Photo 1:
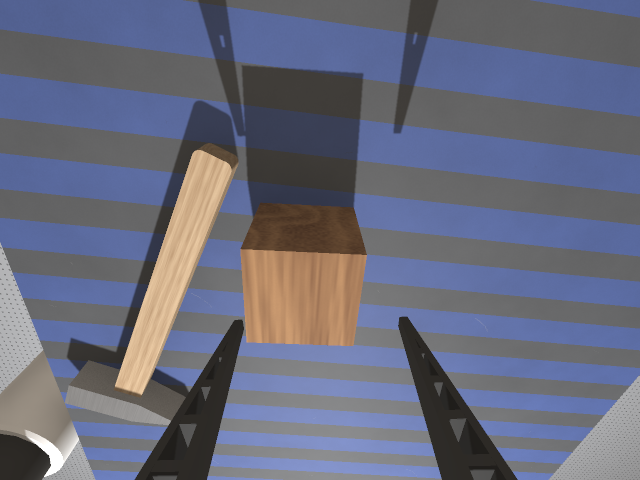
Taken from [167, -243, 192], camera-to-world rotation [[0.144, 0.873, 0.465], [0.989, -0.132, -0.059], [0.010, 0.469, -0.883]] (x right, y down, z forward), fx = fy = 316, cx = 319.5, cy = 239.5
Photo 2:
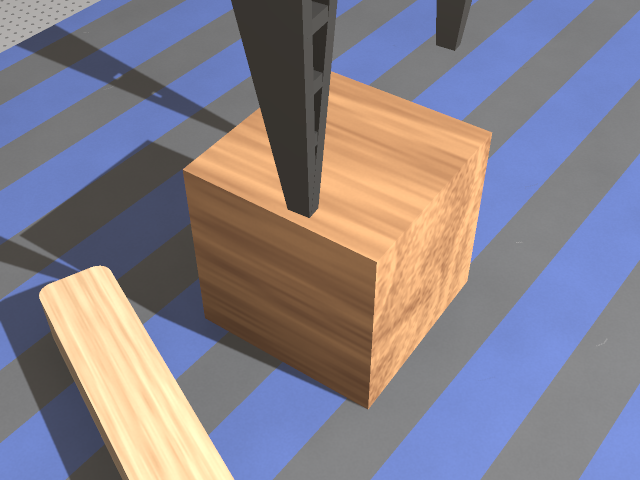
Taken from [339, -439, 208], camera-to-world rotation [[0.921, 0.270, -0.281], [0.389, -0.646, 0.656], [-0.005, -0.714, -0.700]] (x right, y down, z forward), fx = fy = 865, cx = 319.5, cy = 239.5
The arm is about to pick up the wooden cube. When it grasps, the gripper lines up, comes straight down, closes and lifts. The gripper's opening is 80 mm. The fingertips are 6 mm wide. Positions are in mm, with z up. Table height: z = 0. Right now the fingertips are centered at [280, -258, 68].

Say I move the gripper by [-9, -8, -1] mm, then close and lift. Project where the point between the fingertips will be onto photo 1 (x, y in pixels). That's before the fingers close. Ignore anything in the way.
[302, 310]

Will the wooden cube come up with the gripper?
No.
